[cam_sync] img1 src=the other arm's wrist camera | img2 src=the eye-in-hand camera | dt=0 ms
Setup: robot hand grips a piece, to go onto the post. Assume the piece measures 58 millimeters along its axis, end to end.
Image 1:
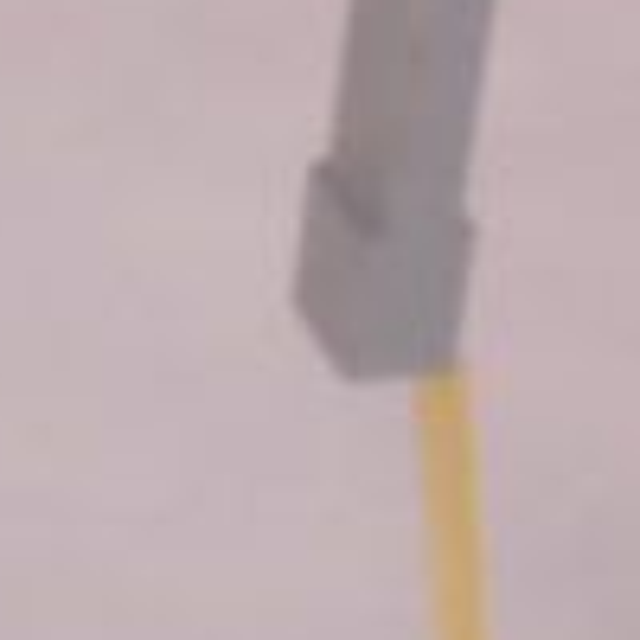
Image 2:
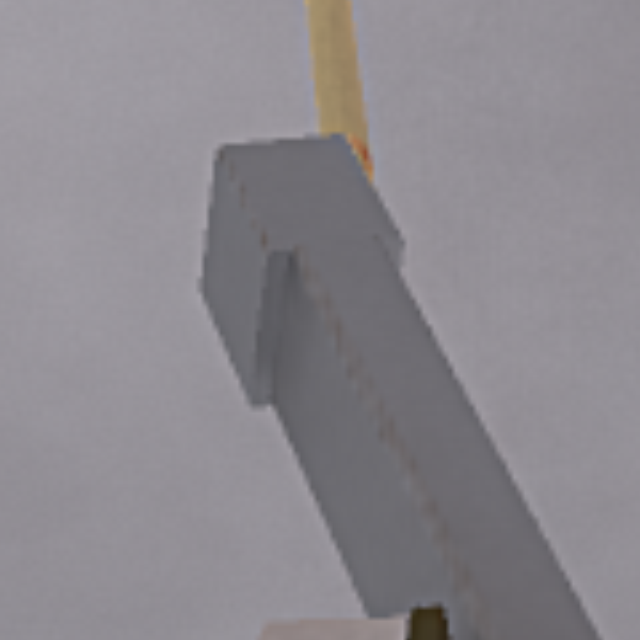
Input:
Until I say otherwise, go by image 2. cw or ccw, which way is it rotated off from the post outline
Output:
cw
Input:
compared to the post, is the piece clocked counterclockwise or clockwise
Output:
clockwise
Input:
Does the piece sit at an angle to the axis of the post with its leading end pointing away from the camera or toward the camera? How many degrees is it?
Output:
Away, 1°
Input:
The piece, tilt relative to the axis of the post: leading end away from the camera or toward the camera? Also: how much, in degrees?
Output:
Away, 1°
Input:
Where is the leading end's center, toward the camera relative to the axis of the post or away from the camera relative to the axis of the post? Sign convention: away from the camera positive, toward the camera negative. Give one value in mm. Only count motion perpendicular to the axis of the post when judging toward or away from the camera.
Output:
-0.3
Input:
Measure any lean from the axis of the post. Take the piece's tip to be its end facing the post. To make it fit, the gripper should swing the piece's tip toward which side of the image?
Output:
Right
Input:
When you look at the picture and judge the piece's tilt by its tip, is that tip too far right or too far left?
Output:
The tip is too far left.
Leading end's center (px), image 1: (371,340)
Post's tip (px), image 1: (436,353)
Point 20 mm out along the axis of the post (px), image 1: (417,96)
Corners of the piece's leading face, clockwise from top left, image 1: (287,304), (397,295), (456,376), (343,386)
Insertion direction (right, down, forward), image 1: [0.04, 0.74, 0.67]
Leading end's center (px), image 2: (272,212)
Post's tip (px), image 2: (348,174)
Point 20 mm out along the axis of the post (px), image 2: (376,410)
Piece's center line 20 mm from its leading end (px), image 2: (383,436)
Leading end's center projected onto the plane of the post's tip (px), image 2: (269,179)
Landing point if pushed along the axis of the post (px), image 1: (374,377)
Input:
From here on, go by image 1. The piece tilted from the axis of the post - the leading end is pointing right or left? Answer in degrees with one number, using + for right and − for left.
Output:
-11
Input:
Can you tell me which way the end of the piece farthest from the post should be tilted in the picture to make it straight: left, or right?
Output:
Left
